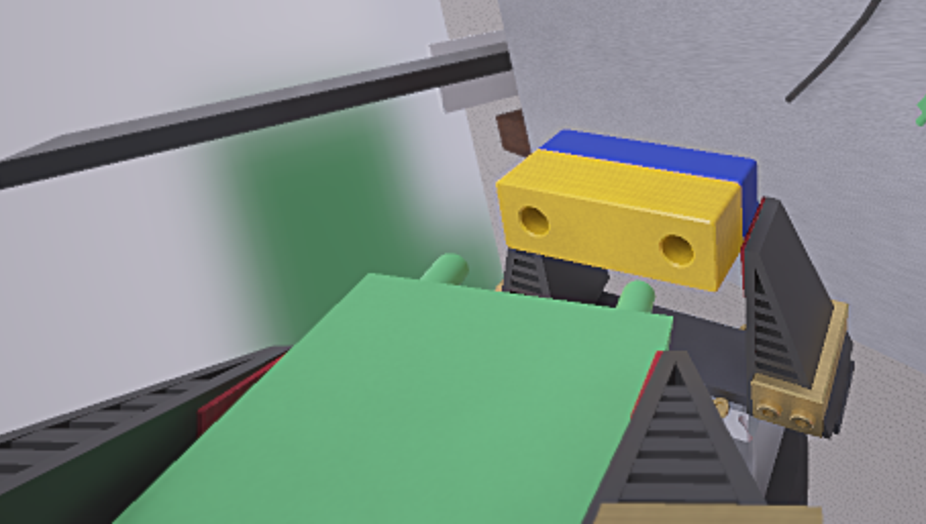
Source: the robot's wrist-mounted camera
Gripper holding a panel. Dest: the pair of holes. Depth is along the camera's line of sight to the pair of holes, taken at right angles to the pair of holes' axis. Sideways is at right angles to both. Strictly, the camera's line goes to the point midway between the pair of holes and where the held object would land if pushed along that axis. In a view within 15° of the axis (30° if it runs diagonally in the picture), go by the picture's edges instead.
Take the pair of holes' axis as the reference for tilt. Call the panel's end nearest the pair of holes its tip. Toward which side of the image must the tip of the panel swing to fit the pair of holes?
Right

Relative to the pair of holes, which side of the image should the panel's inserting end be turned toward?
Right

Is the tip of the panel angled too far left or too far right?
Too far left

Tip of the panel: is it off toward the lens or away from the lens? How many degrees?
Away from the lens, 17°

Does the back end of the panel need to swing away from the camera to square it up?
Yes

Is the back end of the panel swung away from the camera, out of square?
No

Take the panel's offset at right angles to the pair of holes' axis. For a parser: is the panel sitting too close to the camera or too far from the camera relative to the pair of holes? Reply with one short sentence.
It is too close to the camera.

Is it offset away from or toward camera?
Toward

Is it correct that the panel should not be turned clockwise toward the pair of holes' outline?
Yes

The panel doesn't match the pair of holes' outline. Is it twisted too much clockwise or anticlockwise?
clockwise

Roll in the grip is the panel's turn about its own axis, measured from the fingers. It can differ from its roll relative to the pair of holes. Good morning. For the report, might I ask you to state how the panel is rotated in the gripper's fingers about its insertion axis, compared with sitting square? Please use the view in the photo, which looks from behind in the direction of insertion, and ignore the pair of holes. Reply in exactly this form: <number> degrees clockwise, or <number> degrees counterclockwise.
8 degrees clockwise

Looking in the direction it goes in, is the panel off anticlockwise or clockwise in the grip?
clockwise
